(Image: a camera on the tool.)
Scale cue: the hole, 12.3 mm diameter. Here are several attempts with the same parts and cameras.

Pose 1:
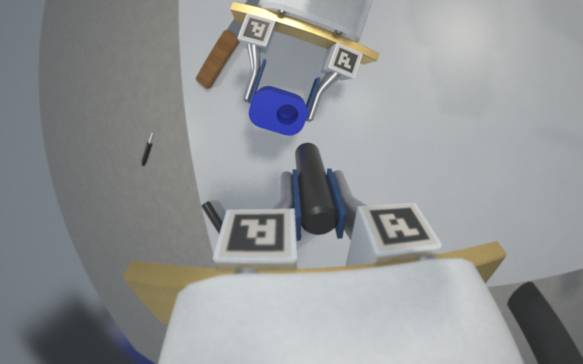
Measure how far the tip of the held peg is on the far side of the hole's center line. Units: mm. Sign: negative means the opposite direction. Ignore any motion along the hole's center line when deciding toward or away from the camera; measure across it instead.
12.6
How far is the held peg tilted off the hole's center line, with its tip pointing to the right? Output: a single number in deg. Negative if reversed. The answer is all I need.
0
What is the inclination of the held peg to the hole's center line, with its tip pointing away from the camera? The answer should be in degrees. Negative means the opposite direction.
0
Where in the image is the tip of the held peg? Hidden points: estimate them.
(307, 152)

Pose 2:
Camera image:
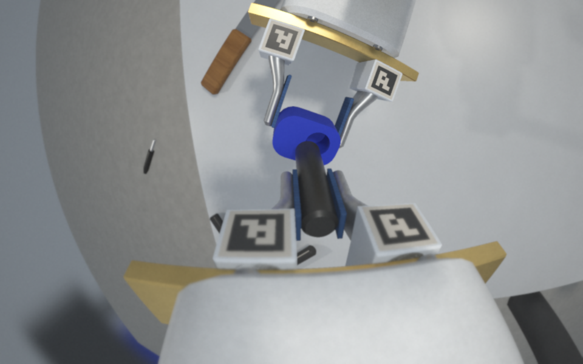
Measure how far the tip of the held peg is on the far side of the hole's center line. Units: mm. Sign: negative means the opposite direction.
0.9
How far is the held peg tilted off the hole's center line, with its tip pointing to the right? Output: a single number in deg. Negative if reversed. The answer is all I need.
0
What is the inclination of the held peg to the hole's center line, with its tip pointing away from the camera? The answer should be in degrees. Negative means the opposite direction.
0
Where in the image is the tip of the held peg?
(307, 150)

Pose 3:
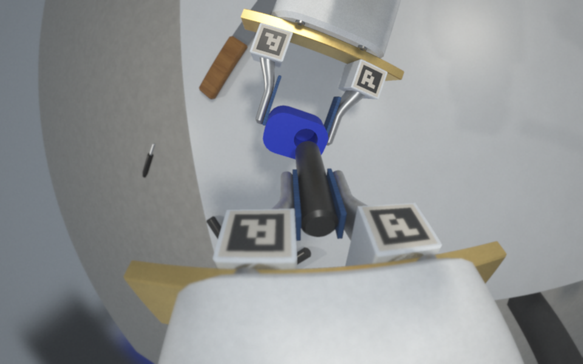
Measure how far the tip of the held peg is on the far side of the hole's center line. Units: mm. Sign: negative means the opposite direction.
2.1
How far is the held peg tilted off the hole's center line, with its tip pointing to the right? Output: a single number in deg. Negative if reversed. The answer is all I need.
0
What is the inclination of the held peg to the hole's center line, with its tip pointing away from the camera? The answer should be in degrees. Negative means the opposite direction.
-2
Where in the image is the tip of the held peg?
(307, 151)

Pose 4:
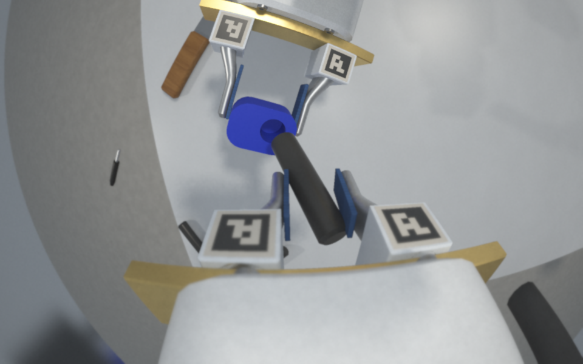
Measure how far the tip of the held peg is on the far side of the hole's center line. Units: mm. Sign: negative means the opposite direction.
2.9
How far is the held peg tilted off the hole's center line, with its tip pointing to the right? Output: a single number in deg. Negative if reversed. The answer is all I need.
-8
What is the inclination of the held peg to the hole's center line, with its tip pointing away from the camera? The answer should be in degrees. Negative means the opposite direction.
-23
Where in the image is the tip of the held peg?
(282, 140)

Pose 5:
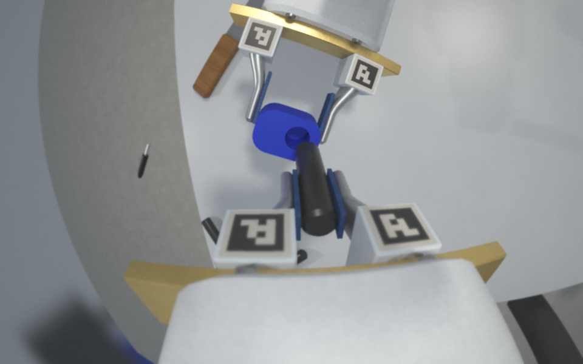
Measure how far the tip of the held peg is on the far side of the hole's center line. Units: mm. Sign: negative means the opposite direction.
5.9
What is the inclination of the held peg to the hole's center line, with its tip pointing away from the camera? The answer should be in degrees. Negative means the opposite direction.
-2
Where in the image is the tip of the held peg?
(307, 151)

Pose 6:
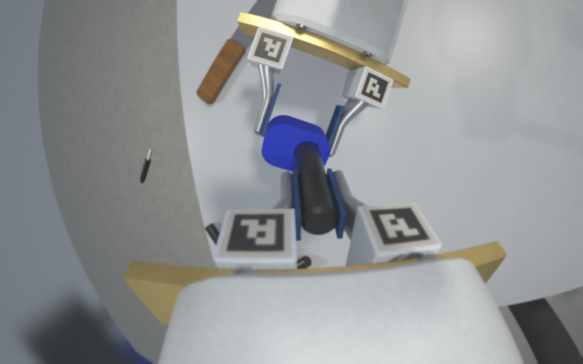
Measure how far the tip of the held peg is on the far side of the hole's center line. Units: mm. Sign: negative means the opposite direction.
0.0
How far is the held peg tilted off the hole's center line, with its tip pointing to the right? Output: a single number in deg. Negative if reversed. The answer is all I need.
0
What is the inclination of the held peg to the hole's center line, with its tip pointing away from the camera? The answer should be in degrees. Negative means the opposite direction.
0
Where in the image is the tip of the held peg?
(307, 152)

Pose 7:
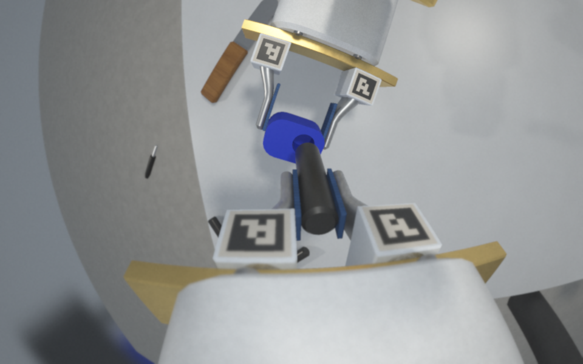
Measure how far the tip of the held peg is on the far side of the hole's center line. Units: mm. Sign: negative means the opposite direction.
-1.9
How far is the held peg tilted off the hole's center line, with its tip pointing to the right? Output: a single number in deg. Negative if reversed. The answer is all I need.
0
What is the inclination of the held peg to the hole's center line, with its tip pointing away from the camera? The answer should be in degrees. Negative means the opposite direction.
0
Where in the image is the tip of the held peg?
(307, 152)

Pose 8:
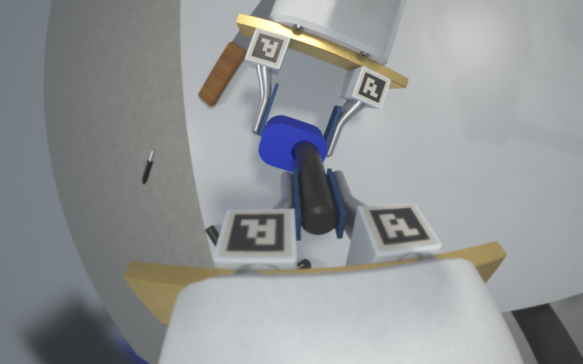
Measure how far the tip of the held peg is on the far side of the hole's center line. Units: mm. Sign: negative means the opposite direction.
0.4
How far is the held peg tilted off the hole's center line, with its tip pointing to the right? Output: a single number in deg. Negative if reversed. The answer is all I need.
-1
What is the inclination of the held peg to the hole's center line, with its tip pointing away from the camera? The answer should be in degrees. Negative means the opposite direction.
-2
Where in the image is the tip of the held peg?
(307, 152)
